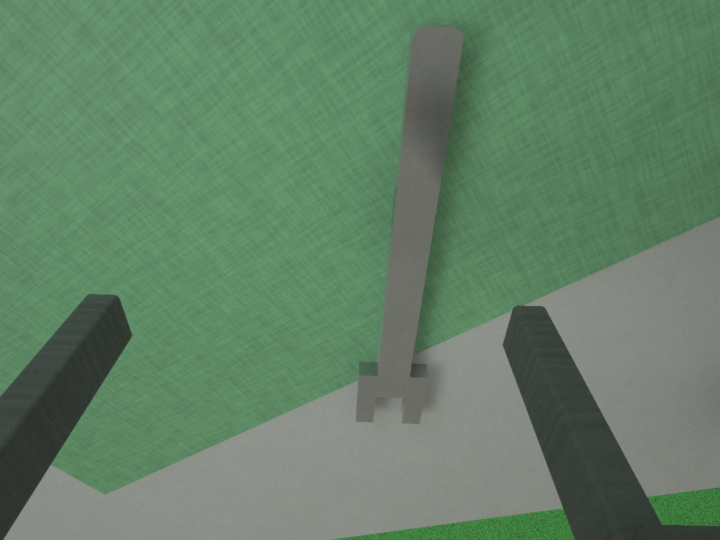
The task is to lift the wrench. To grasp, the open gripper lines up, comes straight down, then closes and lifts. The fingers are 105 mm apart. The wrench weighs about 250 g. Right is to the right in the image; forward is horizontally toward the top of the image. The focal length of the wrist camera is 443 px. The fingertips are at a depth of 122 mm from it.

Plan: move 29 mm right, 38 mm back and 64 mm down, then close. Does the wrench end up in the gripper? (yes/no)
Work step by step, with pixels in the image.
Open fingertips: (282, 289) and (519, 295)
Their height above the table: 6 mm
Way in: clear.
The fingers overlap it by 4 mm from their tips.
Width at the pads: 15 mm
Once gripped, the pads press on it head-on.
Weight: about 250 g
Center of mass: (403, 291), 0 mm horizontally from the middle of where it's gripped
The pads can hold that.
Answer: yes
